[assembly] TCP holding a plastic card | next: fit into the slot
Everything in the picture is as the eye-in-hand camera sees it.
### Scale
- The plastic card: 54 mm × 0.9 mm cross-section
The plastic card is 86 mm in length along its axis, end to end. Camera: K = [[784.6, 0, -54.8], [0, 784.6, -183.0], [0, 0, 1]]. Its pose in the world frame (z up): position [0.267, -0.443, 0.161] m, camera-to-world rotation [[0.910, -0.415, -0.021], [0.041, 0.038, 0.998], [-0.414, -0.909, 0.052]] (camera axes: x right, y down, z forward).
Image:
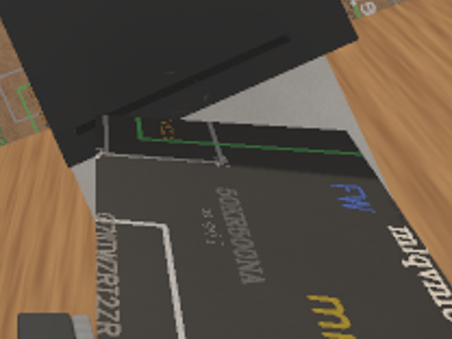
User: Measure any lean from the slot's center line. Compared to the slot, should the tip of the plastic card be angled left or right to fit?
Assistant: Left.
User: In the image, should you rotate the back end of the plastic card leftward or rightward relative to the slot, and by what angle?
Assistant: Rightward, 8°
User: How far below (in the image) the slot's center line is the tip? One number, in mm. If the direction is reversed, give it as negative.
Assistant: 6
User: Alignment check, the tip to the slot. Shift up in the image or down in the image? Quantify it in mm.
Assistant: Up, 6 mm
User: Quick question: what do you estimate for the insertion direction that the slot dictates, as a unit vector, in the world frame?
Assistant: [0.00, 1.00, 0.00]
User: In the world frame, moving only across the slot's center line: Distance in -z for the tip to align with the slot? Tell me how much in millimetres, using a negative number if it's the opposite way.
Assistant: -8
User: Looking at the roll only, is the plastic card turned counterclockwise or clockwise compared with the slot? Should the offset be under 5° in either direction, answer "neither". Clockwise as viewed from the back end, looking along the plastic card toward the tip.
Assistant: Clockwise
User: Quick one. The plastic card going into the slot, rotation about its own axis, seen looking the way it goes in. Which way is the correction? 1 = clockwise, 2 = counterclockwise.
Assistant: 2
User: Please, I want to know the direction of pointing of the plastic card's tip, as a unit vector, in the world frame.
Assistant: [0.18, 0.98, 0.04]
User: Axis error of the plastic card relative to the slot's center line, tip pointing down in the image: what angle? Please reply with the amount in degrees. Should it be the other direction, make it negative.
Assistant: -6
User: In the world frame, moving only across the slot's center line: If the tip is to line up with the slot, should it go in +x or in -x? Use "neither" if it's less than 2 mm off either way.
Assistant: -x
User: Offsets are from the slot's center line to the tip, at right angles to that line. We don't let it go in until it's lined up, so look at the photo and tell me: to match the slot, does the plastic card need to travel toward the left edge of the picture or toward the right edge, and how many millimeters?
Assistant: Toward the left edge, 6 mm
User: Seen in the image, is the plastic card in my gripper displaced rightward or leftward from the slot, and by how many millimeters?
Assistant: Rightward, 6 mm
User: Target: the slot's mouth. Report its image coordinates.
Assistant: (182, 84)
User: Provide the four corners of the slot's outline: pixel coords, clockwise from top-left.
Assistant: (75, 127), (286, 33), (289, 41), (78, 135)
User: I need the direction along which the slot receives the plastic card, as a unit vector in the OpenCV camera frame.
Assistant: [0.04, 0.04, 1.00]
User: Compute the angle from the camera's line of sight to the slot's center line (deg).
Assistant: 21°
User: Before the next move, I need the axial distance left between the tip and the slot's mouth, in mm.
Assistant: 7 mm
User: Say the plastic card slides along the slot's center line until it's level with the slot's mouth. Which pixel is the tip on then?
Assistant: (208, 113)
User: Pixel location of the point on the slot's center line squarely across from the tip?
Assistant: (190, 94)
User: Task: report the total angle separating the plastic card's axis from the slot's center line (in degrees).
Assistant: 11°
